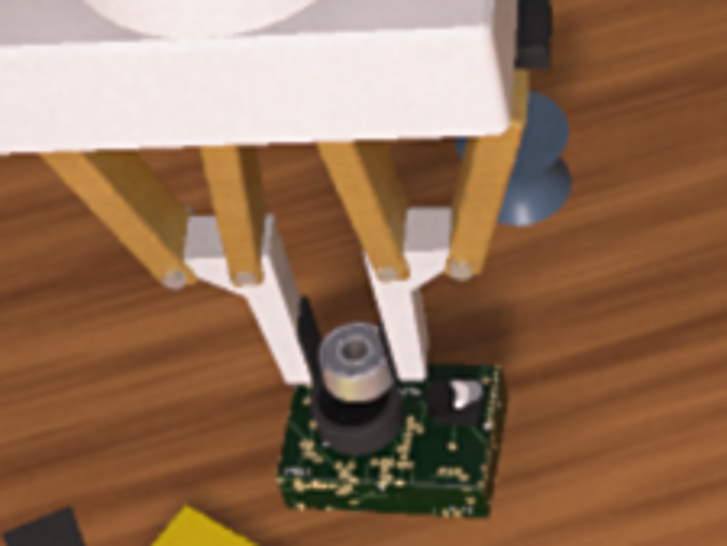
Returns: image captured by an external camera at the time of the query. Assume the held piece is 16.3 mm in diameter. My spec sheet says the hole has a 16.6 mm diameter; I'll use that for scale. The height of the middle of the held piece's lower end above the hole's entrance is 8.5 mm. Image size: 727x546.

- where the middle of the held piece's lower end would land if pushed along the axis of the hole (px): (367, 393)

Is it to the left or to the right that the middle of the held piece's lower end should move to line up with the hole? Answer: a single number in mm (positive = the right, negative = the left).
-3

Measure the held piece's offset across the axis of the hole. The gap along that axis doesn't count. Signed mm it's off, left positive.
-3 mm
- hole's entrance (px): (353, 395)
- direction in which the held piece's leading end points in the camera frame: [0.08, 0.61, 0.79]
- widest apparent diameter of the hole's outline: 74 px
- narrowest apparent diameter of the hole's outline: 60 px
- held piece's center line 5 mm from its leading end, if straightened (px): (356, 360)

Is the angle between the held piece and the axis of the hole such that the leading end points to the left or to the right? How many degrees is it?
left, 2.3°
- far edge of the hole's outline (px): (344, 367)

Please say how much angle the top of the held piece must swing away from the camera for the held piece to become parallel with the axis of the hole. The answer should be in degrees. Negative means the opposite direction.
-6.5
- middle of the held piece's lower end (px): (360, 372)
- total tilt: 6.9°
